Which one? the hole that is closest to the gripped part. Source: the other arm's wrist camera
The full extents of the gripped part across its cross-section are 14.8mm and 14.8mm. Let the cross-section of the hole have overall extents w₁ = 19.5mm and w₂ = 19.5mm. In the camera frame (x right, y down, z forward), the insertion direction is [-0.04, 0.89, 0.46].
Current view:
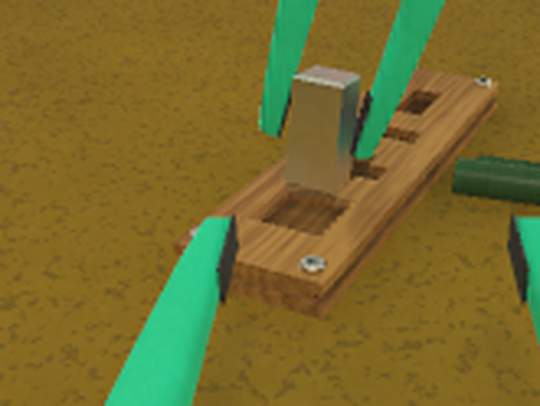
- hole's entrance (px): (302, 209)
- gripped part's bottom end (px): (317, 182)
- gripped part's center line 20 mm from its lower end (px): (323, 117)
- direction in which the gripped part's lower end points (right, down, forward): [-0.12, 0.92, 0.38]
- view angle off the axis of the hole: 61 deg
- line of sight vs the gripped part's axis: 68 deg
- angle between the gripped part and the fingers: 12 deg
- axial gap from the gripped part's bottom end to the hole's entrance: 4.1 mm
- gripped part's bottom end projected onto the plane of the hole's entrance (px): (317, 195)

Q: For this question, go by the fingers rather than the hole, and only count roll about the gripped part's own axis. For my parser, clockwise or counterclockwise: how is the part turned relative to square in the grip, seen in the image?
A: clockwise

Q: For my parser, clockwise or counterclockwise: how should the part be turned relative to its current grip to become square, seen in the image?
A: counterclockwise

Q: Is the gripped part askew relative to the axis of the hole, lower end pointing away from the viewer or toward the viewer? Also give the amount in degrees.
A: 5 deg toward

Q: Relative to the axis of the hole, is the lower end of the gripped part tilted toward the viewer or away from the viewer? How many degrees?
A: 5 deg toward

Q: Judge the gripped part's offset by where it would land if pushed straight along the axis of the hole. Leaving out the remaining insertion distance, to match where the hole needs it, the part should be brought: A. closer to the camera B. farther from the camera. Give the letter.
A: A

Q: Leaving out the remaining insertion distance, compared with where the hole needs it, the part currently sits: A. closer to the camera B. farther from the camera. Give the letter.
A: B

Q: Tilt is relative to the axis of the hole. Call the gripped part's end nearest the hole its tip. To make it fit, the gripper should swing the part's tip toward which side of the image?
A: Right

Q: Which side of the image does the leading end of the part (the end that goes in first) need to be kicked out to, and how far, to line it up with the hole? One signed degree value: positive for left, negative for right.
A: -5°

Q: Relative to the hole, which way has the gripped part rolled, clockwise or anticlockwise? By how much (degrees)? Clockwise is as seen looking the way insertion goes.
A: Hard to tell from this view: somewhere between 23 deg clockwise and 8 deg anticlockwise. I'd look again from closer, or from another side.
